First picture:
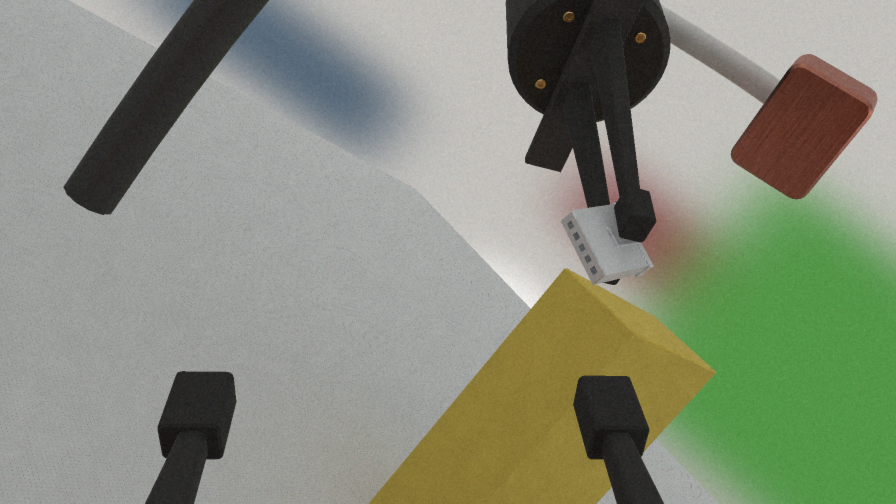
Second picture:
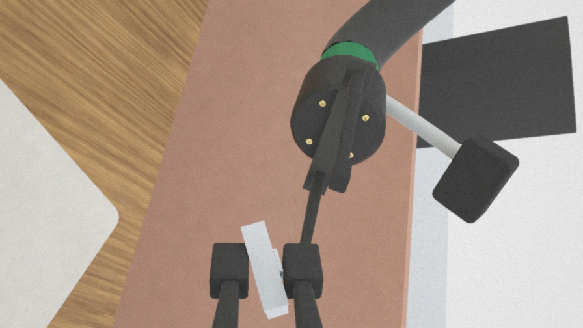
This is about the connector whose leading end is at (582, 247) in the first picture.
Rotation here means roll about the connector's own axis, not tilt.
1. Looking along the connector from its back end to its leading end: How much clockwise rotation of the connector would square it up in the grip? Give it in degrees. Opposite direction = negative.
16.4
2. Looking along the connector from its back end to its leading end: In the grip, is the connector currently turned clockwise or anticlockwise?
anticlockwise
